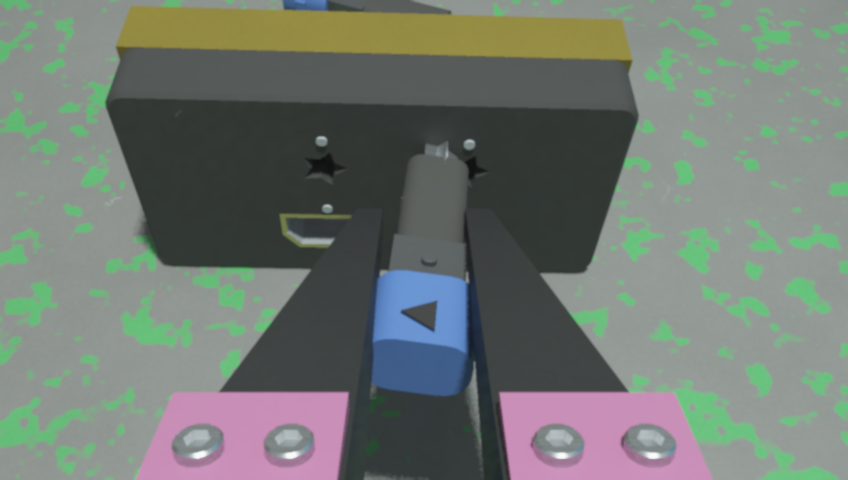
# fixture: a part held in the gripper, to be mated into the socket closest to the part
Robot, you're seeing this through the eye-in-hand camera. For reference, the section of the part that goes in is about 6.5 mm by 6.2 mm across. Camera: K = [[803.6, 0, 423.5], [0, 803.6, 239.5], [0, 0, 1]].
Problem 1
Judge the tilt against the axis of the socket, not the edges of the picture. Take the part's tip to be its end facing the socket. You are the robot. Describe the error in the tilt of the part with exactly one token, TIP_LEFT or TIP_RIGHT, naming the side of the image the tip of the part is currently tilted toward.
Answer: TIP_RIGHT
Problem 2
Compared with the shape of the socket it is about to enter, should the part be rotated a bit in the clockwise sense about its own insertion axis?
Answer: No
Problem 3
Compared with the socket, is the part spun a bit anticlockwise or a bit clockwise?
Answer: clockwise
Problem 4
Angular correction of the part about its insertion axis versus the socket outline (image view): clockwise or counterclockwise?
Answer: counterclockwise
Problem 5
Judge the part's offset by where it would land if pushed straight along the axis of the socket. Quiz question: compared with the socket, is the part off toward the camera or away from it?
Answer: Toward it
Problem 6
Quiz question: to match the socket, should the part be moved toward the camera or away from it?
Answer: Away from it
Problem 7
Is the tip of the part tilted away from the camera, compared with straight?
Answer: Yes
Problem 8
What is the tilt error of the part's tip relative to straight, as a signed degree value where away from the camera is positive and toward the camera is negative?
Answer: +11°
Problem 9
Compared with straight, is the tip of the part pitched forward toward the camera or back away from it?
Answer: The tip is pitched back away from the camera.
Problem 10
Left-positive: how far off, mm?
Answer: 4.9 mm
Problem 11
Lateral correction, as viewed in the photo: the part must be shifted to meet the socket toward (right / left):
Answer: Right
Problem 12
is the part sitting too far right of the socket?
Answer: no
